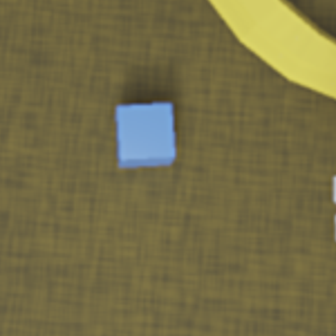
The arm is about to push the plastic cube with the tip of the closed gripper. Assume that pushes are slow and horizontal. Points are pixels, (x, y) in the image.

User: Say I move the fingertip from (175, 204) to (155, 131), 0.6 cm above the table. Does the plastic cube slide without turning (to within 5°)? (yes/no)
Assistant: no
